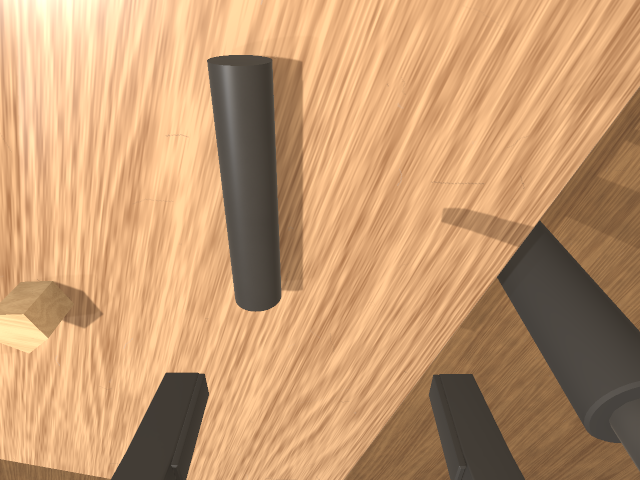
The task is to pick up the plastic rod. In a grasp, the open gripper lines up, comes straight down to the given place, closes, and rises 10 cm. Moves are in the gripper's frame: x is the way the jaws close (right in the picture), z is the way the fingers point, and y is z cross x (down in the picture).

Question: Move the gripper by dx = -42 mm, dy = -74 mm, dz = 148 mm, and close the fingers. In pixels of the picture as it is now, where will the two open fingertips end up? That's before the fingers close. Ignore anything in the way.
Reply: [171, 37] and [302, 37]

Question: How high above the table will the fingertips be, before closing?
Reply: 15 mm

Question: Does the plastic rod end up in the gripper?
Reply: No.
